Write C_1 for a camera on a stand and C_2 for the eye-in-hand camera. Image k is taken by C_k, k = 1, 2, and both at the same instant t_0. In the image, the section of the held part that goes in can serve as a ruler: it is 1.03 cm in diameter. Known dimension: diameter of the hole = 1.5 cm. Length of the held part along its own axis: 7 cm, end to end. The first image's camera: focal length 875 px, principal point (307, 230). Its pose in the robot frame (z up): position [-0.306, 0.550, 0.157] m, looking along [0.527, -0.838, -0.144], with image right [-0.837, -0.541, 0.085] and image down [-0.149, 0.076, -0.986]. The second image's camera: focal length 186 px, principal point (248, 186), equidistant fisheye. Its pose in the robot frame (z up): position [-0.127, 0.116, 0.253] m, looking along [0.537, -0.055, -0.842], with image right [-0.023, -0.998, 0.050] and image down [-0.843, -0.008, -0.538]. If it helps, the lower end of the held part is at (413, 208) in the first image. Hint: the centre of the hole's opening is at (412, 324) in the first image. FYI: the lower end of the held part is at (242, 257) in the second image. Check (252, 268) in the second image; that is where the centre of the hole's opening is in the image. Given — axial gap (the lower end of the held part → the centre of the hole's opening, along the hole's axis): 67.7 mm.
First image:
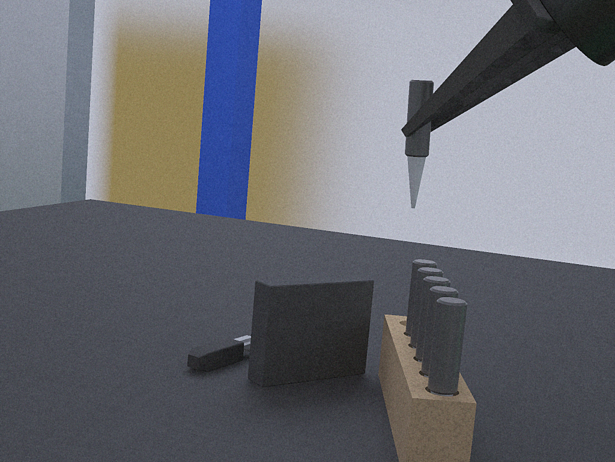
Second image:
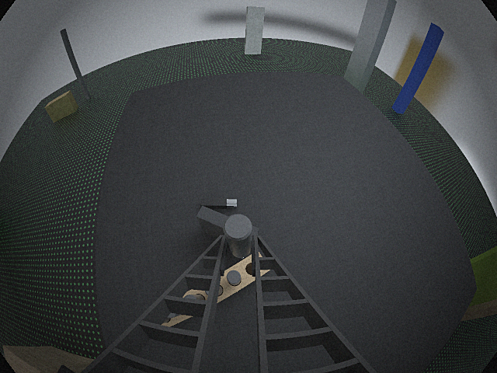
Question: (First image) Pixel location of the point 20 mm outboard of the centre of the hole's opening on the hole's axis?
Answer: (416, 290)

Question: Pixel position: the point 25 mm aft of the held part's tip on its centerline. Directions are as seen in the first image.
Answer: (416, 162)

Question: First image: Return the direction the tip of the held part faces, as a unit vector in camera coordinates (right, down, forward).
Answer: [-0.05, 0.98, 0.18]

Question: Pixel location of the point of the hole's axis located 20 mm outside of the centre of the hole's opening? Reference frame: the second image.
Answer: (253, 266)

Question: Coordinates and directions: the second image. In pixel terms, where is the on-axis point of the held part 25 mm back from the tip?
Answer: (241, 249)

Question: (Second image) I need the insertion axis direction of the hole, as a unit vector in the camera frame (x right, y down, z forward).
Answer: [-0.05, 0.54, 0.84]

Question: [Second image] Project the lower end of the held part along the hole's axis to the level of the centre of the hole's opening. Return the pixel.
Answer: (241, 267)

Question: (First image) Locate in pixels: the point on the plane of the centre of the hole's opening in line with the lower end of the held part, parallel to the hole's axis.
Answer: (400, 327)

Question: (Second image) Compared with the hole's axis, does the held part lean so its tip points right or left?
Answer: right

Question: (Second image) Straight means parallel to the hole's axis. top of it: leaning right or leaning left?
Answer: left

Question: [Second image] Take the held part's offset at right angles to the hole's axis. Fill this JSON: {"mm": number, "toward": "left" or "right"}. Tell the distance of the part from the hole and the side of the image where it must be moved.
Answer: {"mm": 12.5, "toward": "right"}

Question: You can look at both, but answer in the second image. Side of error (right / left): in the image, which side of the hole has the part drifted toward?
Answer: Left

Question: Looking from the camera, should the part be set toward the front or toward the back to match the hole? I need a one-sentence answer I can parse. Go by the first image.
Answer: It should be set toward the back.

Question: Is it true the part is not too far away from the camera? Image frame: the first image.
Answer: Yes
